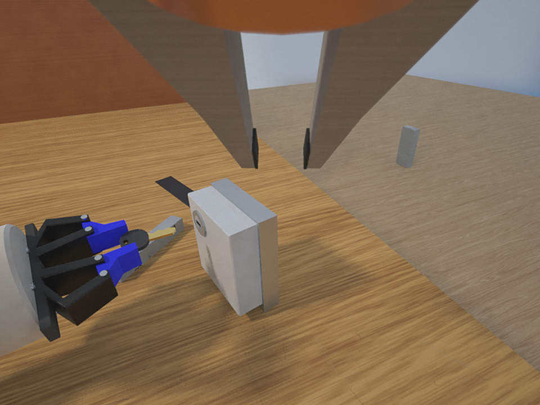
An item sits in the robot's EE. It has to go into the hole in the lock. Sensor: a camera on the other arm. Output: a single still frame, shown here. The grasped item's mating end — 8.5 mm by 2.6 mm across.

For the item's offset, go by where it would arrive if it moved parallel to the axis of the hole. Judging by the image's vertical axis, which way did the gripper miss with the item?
Up
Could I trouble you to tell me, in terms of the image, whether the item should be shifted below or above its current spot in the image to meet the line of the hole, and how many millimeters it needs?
Below, 2 mm
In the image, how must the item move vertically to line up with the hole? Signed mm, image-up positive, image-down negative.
-2 mm
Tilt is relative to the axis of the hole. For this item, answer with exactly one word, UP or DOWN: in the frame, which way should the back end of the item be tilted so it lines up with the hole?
DOWN
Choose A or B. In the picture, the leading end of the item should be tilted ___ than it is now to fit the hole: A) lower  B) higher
B
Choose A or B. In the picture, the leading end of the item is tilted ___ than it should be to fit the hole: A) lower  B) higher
A
